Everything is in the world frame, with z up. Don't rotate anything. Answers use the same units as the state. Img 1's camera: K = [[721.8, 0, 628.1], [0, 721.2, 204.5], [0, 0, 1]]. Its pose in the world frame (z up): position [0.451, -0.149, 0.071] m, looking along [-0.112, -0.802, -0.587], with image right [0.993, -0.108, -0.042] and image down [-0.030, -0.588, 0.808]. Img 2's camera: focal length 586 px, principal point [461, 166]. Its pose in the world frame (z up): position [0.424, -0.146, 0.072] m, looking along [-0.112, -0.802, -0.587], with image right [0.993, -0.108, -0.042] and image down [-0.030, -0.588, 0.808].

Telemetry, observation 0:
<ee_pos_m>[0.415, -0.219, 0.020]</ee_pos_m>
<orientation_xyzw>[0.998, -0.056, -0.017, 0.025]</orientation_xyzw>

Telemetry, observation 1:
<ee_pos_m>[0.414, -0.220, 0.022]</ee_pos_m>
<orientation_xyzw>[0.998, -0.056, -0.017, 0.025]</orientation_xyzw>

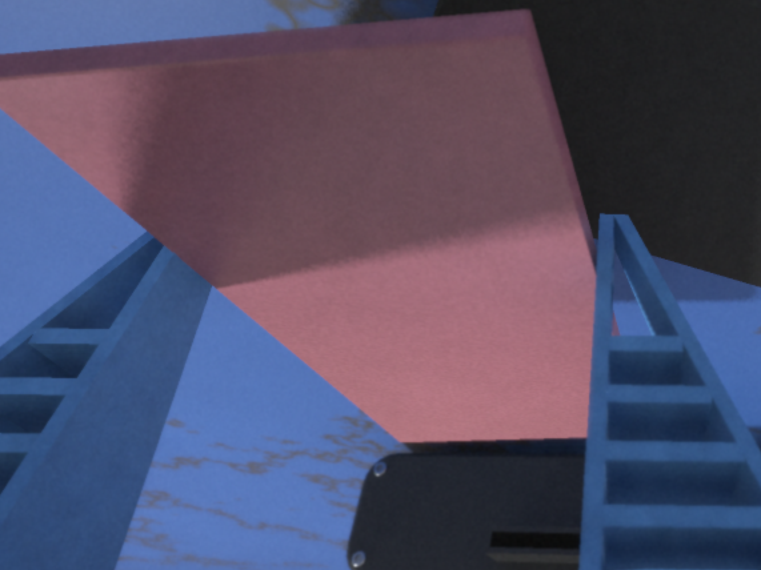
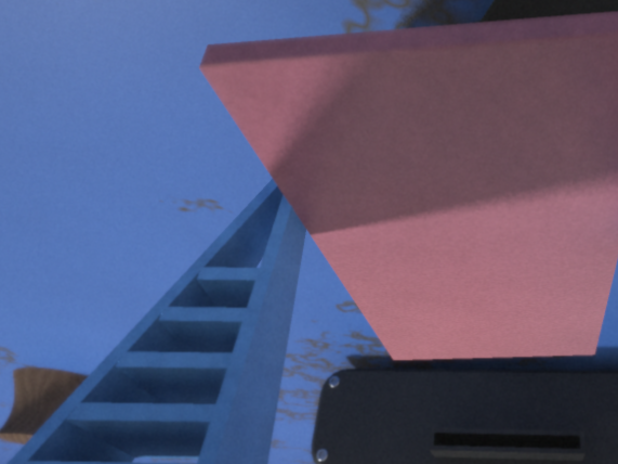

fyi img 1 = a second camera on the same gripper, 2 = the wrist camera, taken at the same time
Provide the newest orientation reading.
[0.998, -0.056, -0.017, 0.025]

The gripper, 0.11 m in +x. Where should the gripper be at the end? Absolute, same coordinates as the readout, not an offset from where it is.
[0.524, -0.220, 0.022]
